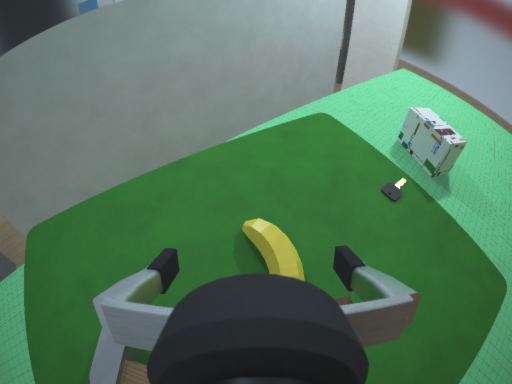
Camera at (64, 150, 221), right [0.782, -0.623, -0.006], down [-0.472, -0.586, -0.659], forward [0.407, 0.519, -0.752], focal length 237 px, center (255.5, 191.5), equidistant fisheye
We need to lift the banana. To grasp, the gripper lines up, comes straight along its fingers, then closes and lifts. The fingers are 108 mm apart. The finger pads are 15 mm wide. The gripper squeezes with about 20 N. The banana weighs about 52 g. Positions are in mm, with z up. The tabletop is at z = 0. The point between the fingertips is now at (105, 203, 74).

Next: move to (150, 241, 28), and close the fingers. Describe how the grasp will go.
It slips out of the fingers as they lift.

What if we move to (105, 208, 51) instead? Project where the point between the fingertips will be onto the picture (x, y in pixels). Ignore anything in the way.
(251, 268)

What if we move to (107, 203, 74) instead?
(258, 259)

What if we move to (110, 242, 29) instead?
(233, 248)

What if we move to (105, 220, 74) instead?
(240, 243)

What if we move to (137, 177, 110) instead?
(328, 233)

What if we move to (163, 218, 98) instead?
(305, 185)

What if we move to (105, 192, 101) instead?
(268, 255)
